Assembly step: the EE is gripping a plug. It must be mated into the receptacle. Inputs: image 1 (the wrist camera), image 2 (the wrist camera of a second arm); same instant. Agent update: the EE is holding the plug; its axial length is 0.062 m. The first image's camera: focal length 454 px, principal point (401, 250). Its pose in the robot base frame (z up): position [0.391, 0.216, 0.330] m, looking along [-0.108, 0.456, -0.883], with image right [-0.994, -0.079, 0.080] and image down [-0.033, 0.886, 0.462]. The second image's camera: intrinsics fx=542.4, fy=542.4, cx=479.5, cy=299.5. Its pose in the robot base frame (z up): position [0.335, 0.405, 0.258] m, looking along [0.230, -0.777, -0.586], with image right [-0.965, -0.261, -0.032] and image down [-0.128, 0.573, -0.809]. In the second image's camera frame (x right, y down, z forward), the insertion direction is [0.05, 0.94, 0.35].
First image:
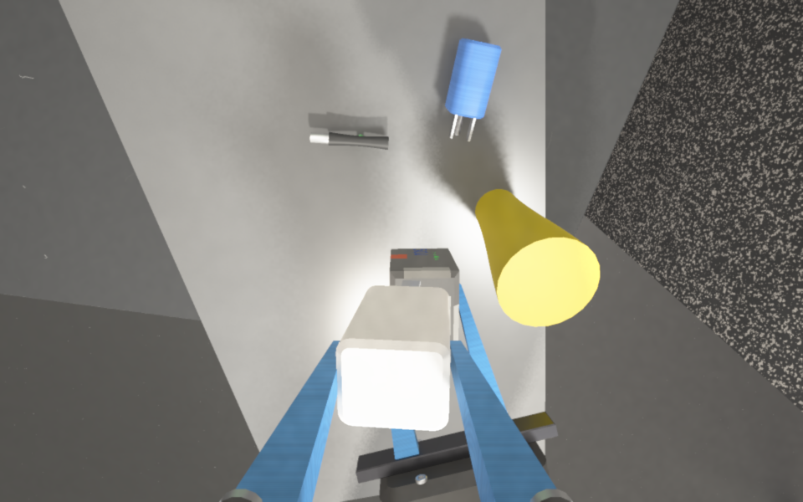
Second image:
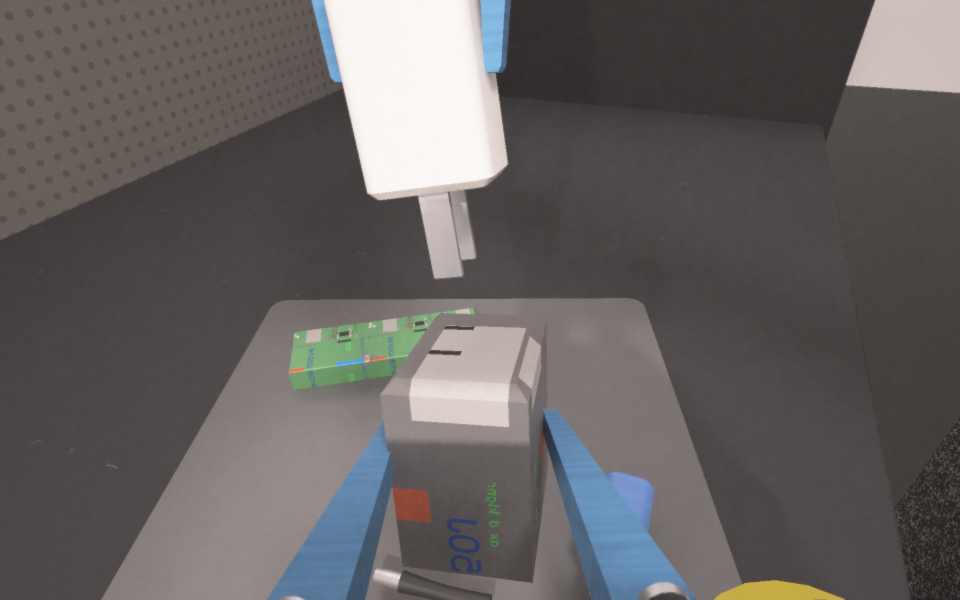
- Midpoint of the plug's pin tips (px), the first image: (411, 298)
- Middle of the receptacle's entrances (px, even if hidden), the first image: (412, 314)
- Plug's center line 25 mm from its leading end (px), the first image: (405, 325)
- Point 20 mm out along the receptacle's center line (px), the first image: (414, 334)
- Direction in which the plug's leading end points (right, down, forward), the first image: [0.09, -0.23, 0.97]
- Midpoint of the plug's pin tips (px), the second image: (456, 268)
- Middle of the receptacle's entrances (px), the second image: (452, 339)
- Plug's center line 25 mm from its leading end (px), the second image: (436, 156)
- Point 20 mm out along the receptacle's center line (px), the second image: (445, 249)
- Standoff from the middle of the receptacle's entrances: 13 mm
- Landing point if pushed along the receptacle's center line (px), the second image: (460, 320)
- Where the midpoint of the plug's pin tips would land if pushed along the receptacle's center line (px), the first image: (410, 288)
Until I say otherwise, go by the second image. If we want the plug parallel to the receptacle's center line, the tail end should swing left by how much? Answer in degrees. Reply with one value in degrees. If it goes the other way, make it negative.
-6
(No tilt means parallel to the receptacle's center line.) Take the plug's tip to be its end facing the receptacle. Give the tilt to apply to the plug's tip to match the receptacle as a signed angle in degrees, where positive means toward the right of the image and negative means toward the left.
-6°
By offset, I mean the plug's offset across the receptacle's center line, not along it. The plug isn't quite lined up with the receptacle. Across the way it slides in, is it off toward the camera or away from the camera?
away
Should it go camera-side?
Yes.
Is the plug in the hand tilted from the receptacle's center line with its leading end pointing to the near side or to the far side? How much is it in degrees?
1° to the near side
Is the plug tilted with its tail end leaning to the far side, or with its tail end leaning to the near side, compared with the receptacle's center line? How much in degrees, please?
1° to the far side
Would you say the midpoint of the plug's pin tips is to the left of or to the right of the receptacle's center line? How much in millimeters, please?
2 mm right
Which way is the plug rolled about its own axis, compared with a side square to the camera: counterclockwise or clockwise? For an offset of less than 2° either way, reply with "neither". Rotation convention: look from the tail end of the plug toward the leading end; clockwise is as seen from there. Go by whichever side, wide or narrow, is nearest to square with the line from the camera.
Clockwise
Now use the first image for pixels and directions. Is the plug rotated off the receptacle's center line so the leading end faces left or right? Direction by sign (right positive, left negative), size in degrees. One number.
6
